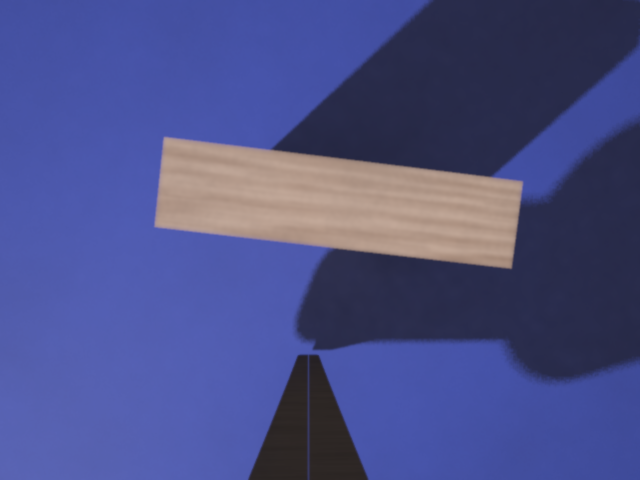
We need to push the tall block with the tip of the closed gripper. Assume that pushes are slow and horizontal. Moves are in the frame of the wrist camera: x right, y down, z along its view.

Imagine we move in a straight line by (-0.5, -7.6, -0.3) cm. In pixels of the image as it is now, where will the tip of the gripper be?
(292, 132)

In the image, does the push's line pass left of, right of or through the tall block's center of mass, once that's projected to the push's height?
Left of it

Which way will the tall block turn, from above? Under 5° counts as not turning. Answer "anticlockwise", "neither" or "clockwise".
clockwise
